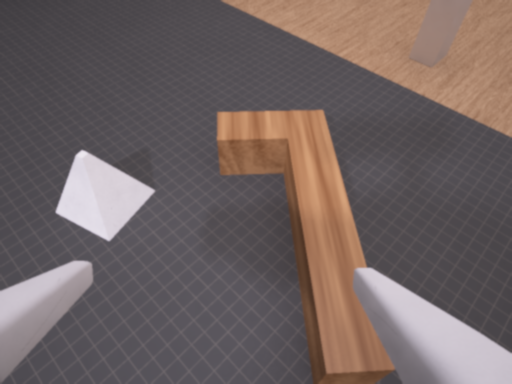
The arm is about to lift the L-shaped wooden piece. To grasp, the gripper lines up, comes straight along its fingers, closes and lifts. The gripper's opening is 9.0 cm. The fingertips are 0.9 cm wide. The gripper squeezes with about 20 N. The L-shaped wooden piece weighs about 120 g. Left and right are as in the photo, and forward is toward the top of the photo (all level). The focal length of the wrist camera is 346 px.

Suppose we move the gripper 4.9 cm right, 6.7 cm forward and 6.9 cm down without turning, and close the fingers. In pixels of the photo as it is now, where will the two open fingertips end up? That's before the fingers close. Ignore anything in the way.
[242, 221] and [386, 225]

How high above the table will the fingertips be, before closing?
0.8 cm

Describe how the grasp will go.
It's held firmly, and lifts cleanly.
